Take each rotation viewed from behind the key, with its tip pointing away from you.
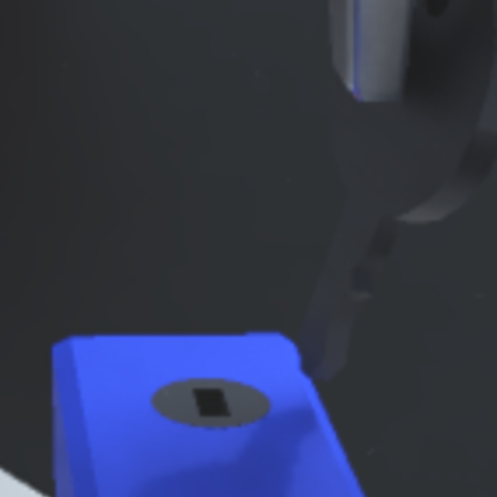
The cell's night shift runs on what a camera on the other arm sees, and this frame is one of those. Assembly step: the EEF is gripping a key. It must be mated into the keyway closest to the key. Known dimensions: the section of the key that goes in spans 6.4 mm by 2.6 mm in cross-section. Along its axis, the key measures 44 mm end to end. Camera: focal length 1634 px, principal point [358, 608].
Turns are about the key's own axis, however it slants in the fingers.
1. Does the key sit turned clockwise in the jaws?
no
